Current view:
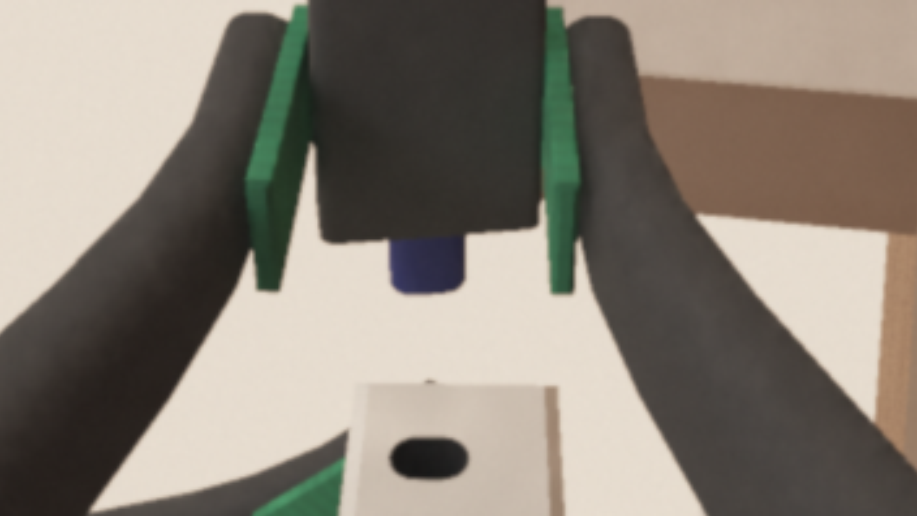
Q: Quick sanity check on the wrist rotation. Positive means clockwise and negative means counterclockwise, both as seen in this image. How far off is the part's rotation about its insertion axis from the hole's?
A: -10°
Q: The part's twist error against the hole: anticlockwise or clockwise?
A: The twist error is anticlockwise.
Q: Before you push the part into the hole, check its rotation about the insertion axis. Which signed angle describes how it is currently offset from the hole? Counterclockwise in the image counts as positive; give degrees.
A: +10°
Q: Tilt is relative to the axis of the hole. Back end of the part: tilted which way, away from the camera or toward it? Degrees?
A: Away from the camera, 8°
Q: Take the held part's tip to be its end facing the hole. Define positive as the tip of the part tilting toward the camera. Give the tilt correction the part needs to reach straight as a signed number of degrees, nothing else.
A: -8
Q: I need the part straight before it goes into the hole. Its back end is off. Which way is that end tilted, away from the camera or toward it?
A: Away from the camera.
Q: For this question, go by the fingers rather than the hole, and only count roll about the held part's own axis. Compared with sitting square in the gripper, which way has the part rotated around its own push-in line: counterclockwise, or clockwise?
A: It has rotated counterclockwise, by 10 degrees.
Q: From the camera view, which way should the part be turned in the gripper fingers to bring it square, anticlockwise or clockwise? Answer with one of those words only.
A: clockwise
